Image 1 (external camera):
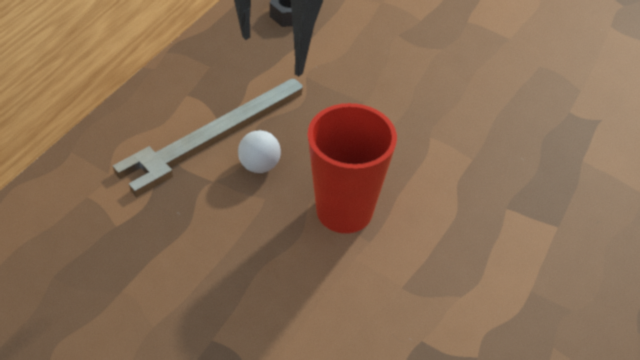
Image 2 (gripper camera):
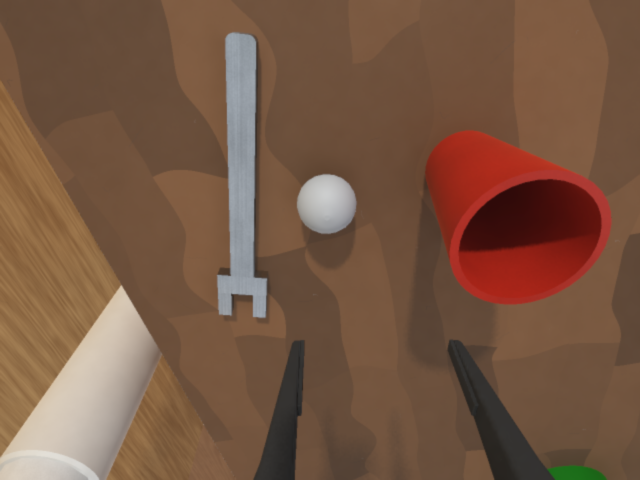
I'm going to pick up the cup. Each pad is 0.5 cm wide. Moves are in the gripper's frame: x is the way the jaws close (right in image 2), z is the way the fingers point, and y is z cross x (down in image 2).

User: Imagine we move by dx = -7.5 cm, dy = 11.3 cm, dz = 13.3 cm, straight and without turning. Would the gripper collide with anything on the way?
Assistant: Yes.

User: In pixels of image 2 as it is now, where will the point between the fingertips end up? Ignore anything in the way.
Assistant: (245, 325)

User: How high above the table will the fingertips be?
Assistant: -1.0 cm
